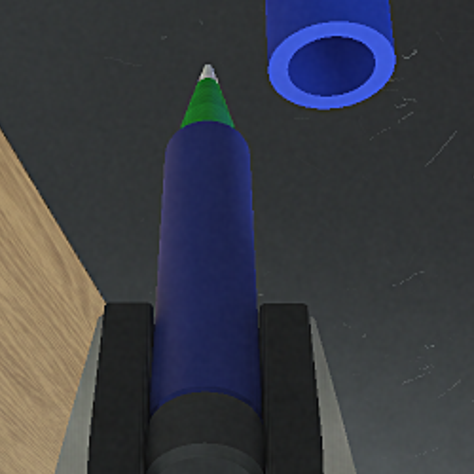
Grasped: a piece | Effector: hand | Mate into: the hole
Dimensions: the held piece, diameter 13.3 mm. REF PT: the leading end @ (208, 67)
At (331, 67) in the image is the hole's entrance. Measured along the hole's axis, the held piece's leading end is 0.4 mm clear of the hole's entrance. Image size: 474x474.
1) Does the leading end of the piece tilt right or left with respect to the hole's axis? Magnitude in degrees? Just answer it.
left, 1.1°
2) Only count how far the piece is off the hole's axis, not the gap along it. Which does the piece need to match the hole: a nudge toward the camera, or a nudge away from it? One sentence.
It needs a nudge away from the camera.
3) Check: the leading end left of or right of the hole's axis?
left
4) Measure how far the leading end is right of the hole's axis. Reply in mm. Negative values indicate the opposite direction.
-22
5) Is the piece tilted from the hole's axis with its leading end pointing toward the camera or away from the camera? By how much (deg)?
away, 20.8°
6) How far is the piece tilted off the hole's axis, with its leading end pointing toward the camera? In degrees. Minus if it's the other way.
-20.8
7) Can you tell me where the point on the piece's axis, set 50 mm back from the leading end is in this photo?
(206, 234)
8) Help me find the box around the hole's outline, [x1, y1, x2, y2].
[287, 36, 375, 96]
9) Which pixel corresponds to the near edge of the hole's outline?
(332, 36)
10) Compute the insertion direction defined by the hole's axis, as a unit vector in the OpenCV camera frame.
[0.00, -0.89, 0.46]
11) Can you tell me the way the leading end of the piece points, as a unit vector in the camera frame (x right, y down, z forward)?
[0.02, -0.67, 0.75]
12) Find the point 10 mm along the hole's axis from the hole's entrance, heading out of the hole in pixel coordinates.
(334, 111)
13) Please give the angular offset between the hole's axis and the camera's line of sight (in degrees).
48.4°
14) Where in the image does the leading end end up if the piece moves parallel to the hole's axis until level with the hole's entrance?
(208, 66)
